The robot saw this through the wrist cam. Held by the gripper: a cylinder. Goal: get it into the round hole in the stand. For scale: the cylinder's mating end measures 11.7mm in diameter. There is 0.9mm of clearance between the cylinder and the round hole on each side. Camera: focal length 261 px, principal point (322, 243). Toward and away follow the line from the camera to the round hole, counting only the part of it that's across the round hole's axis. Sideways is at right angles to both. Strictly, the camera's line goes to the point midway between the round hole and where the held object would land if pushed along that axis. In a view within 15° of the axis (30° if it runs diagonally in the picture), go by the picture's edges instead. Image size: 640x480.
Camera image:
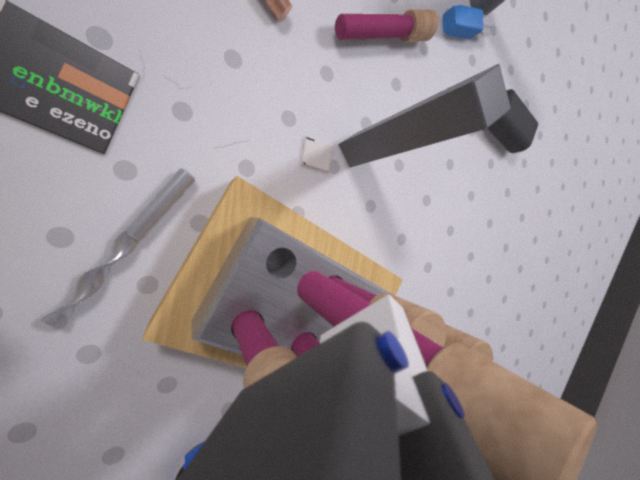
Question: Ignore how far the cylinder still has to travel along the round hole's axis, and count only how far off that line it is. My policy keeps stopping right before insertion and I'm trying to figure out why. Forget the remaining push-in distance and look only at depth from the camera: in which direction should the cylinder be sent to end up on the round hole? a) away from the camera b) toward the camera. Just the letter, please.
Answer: b

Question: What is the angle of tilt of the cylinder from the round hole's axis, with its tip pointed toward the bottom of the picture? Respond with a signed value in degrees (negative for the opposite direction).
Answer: -3

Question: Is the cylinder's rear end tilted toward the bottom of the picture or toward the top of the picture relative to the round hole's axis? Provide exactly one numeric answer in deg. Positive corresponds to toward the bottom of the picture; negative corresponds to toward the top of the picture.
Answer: 3

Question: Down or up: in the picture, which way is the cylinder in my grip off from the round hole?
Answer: down

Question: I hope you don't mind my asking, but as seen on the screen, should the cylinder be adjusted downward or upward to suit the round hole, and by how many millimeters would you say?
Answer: Upward, 1.9 mm

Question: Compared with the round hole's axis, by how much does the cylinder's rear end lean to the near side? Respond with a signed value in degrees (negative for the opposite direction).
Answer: -10
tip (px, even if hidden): (309, 285)
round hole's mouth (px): (281, 263)
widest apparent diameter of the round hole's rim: 32 px
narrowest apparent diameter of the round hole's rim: 30 px
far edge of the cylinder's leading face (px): (317, 289)
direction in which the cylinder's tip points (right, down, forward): [-0.54, -0.23, 0.81]
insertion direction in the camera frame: [-0.45, -0.10, 0.89]
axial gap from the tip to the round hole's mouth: 20.4 mm
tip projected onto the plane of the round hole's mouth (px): (290, 273)
